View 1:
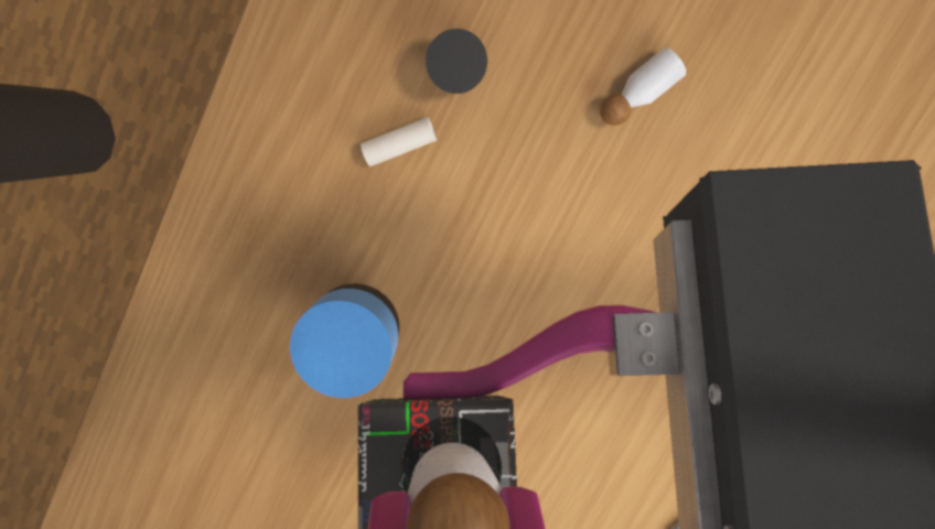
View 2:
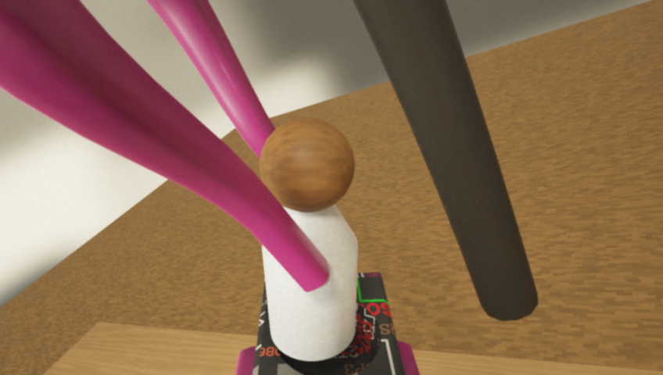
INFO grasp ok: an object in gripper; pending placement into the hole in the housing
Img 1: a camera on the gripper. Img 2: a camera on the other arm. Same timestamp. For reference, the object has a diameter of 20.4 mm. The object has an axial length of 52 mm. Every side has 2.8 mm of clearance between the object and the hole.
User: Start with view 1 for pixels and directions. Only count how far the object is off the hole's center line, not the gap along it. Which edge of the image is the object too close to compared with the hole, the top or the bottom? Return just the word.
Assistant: bottom

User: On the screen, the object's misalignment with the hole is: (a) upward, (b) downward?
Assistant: (b) downward
